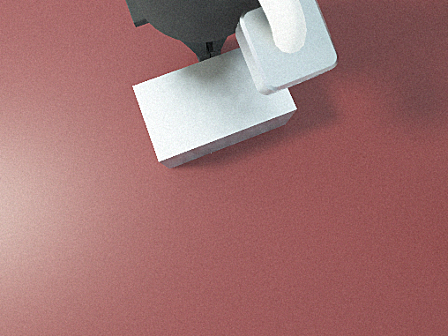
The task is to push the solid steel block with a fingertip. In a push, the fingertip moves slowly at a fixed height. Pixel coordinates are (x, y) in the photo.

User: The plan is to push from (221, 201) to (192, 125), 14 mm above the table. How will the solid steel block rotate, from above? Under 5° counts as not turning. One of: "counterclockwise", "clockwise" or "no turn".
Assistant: clockwise
